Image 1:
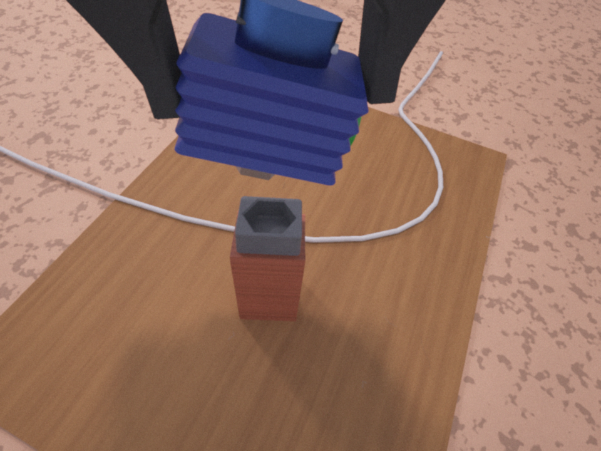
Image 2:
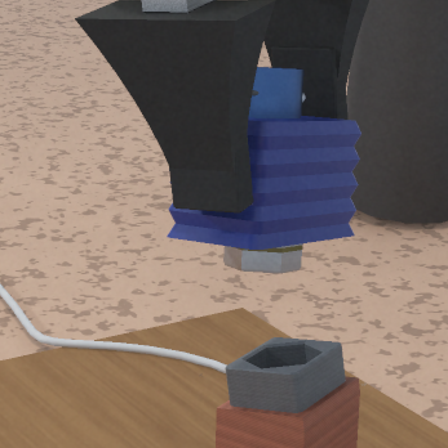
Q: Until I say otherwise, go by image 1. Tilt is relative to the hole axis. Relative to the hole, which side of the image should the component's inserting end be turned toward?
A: Right

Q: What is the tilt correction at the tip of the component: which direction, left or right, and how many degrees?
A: Right, 11°

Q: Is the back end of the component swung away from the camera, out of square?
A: No

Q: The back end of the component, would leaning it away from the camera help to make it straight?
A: Yes

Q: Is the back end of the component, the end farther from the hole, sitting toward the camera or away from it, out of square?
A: Toward the camera

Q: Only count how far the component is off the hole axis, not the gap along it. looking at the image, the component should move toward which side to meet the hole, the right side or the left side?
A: the right side
